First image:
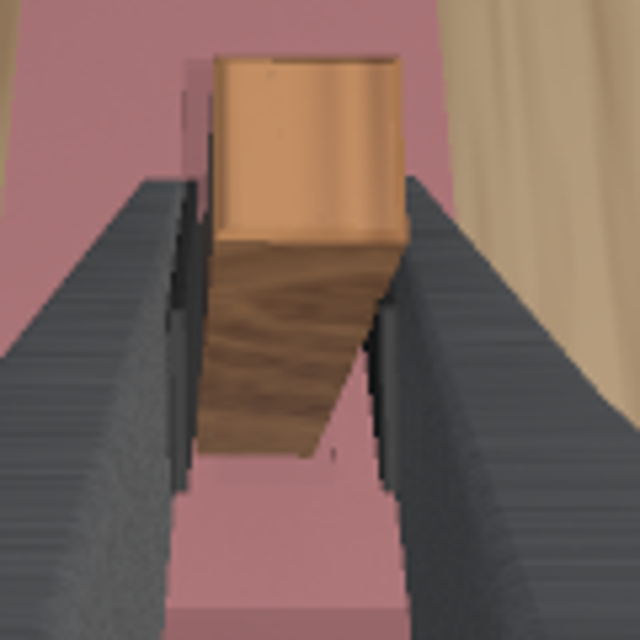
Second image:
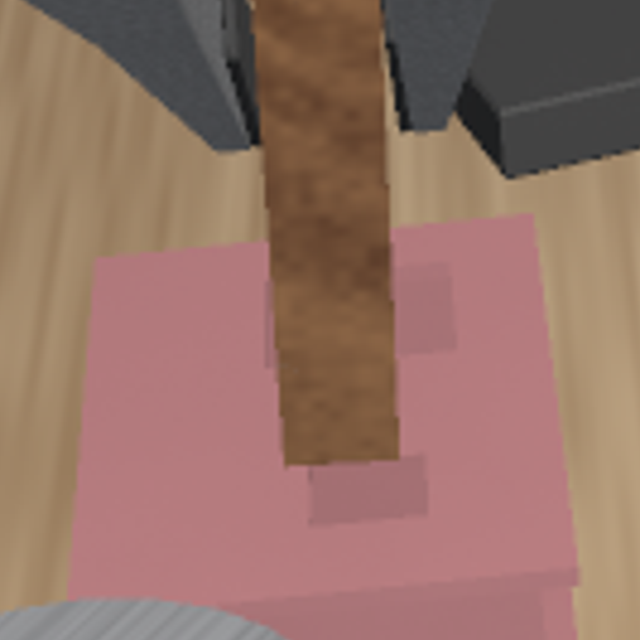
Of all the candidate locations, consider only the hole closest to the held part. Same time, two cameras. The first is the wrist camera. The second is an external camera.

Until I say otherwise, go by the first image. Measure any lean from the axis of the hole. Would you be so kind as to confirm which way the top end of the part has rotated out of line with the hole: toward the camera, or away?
Toward
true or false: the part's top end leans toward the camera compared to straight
true
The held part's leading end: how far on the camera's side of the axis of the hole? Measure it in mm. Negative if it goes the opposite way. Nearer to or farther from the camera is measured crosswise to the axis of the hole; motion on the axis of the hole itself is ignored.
1
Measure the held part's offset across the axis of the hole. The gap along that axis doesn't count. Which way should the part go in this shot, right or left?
It should go right.
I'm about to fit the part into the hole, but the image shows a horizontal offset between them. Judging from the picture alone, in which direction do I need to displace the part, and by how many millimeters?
Right, 2 mm.
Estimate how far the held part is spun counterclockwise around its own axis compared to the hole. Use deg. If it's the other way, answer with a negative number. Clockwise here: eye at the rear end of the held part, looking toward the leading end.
0
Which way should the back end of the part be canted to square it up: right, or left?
It should be canted left.
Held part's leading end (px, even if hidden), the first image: (253, 397)
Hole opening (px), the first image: (274, 429)
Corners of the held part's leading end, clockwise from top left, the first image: (202, 344), (304, 345), (305, 451), (201, 450)
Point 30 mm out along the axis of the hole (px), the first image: (270, 250)
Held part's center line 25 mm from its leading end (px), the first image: (265, 342)
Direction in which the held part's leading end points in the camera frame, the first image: [-0.02, 0.43, 0.90]
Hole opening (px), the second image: (368, 489)
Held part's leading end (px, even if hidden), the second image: (339, 423)
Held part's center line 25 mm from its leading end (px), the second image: (329, 230)
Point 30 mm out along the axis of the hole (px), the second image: (334, 195)
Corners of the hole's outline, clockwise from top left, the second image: (308, 465), (425, 453), (429, 515), (309, 527)
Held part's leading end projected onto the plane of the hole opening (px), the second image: (348, 497)
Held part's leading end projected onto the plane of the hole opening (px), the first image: (254, 438)
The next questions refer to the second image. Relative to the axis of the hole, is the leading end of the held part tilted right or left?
Left
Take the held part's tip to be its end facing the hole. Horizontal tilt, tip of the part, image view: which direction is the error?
Left
